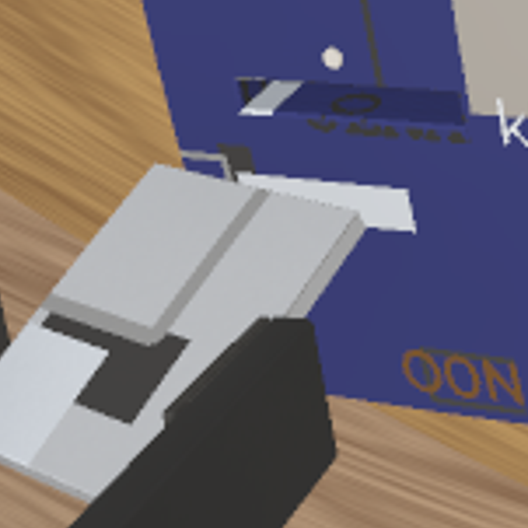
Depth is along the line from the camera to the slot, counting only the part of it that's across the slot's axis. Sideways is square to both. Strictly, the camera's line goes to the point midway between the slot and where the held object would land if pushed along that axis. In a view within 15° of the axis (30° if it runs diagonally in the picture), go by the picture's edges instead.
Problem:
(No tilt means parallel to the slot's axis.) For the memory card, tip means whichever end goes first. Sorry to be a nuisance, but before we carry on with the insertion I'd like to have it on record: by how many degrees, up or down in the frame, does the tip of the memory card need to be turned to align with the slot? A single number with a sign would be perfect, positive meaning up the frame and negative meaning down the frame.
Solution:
-6°
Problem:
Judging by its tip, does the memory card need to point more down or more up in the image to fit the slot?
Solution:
down
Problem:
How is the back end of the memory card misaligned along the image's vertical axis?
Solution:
Tilted down
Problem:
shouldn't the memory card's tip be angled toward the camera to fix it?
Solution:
no
